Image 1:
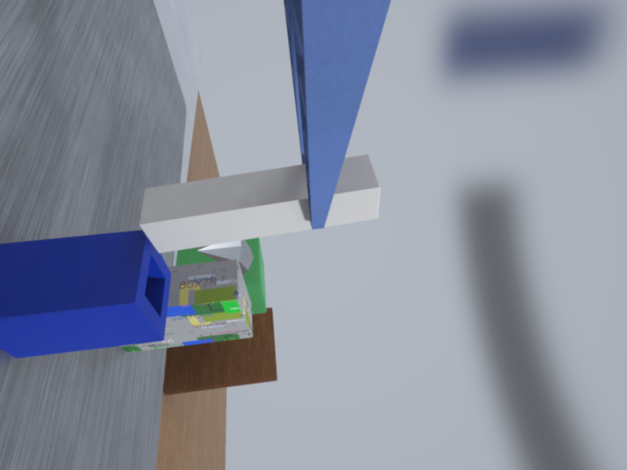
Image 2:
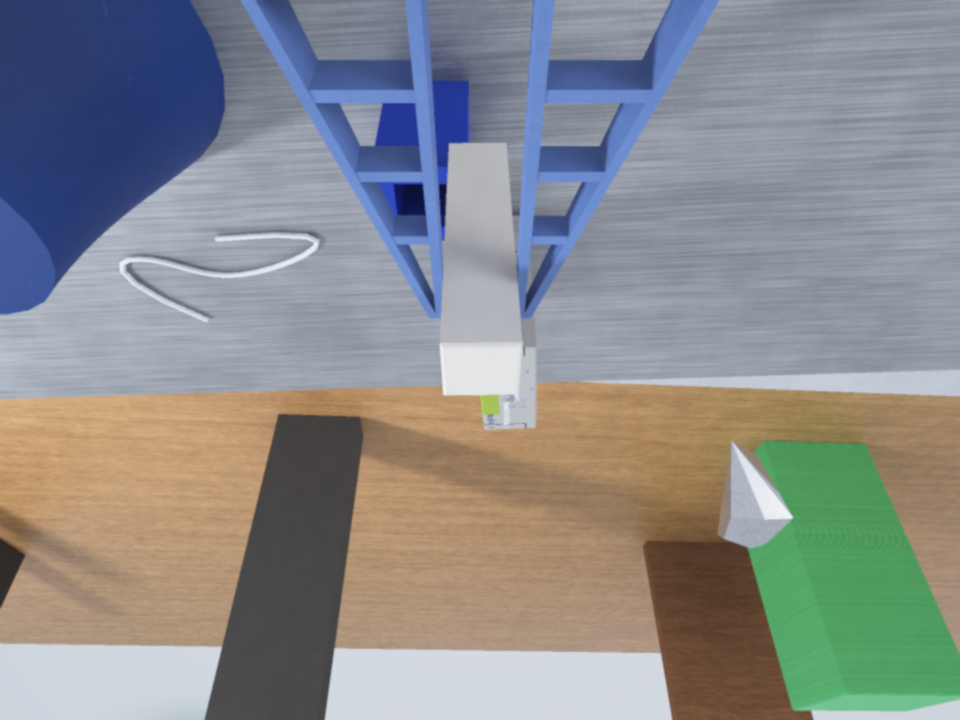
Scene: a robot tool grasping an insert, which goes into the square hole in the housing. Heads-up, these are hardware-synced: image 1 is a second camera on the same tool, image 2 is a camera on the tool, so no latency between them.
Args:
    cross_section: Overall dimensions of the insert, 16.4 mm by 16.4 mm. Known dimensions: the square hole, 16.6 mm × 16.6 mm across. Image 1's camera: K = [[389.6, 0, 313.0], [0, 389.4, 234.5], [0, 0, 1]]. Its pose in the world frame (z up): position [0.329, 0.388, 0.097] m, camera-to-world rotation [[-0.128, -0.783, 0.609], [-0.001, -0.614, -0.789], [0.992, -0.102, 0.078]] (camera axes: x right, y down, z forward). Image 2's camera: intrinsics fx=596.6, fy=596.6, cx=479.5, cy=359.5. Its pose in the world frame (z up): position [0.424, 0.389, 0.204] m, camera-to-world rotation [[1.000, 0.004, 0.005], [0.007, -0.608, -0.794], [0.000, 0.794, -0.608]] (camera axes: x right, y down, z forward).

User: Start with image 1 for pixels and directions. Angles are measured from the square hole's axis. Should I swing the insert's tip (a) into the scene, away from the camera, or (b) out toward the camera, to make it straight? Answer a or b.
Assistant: b
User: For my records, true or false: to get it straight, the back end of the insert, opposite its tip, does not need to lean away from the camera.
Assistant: False
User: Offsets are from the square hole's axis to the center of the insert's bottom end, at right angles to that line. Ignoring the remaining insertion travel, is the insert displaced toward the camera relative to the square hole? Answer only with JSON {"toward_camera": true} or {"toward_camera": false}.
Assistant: {"toward_camera": true}
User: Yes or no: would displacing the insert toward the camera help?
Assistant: No
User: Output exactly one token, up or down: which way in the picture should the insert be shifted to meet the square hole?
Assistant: down
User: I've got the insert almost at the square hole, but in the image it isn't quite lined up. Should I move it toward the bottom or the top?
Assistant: bottom
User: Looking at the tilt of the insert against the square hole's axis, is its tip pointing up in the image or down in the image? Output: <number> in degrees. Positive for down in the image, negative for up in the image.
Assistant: 3
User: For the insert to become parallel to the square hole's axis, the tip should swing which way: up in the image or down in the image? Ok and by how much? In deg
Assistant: up, 3°
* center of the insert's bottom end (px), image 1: (150, 221)
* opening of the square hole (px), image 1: (155, 286)
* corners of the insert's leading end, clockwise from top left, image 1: (144, 191), (161, 218), (157, 251), (138, 224)
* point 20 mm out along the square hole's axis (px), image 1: (213, 279)
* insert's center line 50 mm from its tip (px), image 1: (291, 199)
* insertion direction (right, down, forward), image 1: [-0.99, 0.10, -0.08]
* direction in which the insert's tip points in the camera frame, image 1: [-0.99, 0.16, -0.02]
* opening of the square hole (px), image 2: (422, 206)
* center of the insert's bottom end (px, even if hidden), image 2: (477, 168)
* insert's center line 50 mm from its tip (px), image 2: (479, 278)
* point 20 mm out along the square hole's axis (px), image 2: (418, 249)
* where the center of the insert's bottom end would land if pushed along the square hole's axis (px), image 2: (477, 166)
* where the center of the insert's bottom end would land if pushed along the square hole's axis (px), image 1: (148, 221)
